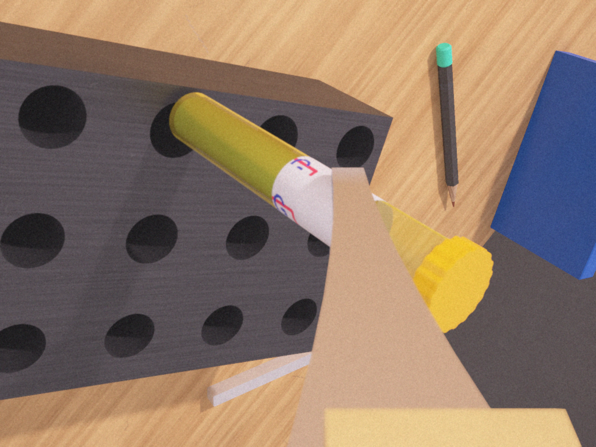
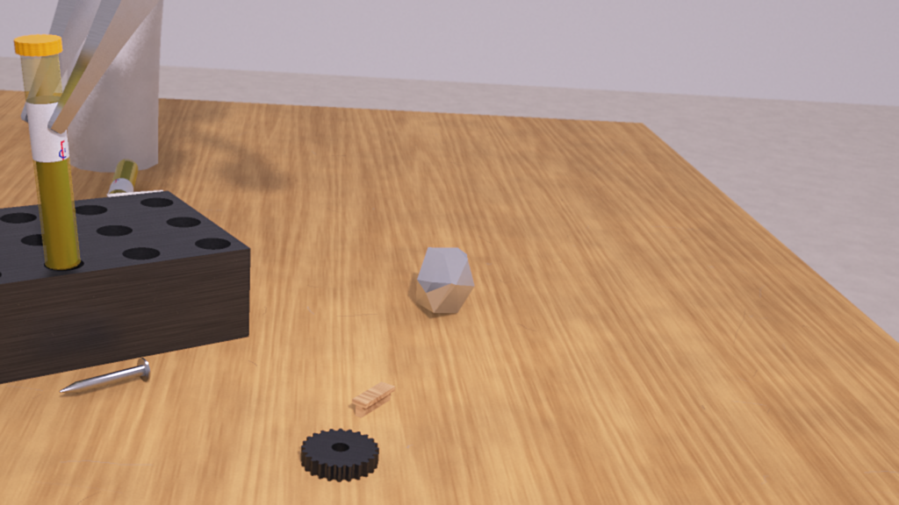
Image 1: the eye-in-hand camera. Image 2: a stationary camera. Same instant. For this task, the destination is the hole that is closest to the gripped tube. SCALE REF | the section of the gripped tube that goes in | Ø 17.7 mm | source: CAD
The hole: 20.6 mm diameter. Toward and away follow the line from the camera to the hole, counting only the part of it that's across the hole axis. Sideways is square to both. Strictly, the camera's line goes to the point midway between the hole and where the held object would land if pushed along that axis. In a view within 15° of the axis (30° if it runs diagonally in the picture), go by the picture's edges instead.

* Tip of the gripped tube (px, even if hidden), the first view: (190, 116)
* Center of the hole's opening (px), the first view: (177, 130)
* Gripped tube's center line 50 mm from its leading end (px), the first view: (277, 172)
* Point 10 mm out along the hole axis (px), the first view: (190, 140)
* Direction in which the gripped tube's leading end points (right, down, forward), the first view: [-0.62, -0.44, 0.65]
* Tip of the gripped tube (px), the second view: (63, 264)
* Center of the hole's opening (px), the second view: (64, 264)
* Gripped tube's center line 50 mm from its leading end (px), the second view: (52, 174)
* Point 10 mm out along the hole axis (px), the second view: (63, 246)
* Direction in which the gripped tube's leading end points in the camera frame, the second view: [-0.02, 0.93, 0.38]
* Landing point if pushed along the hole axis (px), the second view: (63, 268)
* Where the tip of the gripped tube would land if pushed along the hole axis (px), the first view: (187, 114)

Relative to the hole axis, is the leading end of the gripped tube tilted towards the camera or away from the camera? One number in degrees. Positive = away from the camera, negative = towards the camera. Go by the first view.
-3

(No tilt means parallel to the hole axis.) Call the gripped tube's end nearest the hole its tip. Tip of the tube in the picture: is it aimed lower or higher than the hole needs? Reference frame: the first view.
lower

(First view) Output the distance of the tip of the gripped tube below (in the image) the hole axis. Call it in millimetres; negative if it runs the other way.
-6.6

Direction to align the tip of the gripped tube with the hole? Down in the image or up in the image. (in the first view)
Down

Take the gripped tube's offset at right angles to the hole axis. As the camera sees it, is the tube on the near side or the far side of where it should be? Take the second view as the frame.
the near side

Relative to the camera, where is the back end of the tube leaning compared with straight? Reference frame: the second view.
Toward the camera

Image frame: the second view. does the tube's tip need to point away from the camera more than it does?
no
